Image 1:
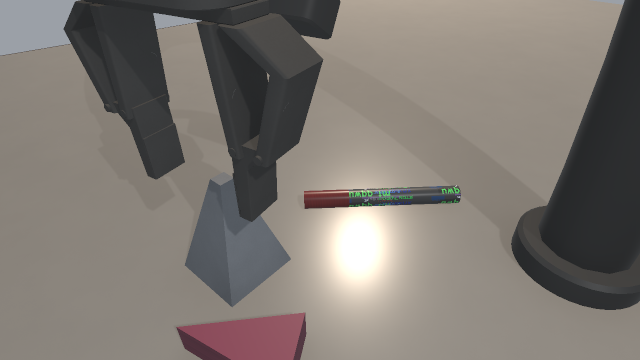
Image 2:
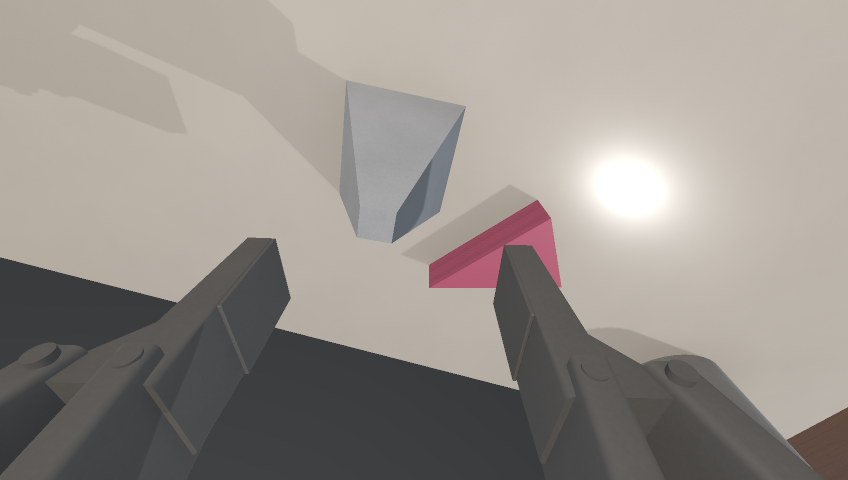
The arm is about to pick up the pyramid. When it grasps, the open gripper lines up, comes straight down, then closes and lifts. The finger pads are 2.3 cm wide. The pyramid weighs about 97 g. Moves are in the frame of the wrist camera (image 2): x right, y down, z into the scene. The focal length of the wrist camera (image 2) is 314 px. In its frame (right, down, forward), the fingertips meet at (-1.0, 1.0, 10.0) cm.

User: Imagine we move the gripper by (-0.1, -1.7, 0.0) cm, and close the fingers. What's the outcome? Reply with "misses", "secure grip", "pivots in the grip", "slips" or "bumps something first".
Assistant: secure grip
